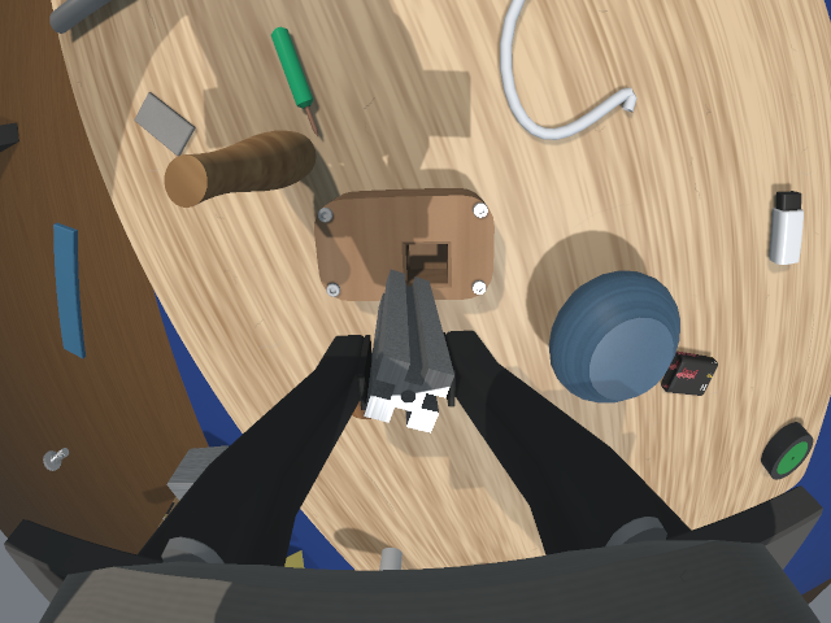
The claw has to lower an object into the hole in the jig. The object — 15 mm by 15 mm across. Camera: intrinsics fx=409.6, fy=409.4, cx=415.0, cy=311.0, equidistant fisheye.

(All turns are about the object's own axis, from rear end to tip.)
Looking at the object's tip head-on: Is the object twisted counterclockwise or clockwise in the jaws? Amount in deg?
20° counterclockwise
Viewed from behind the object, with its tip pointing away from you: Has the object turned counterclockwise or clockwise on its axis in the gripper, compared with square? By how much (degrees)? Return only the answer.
20° clockwise
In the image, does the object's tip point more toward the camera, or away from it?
away
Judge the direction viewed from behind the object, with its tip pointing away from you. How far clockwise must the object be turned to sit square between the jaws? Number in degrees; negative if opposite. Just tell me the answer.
-20
